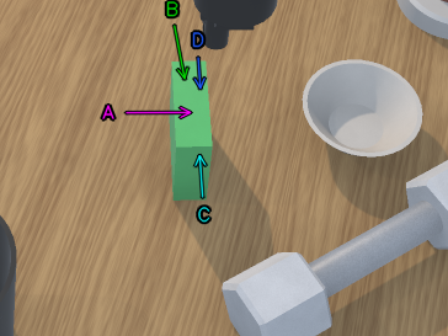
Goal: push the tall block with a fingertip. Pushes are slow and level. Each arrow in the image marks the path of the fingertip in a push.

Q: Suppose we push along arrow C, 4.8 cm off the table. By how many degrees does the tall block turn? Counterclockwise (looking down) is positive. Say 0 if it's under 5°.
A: 0
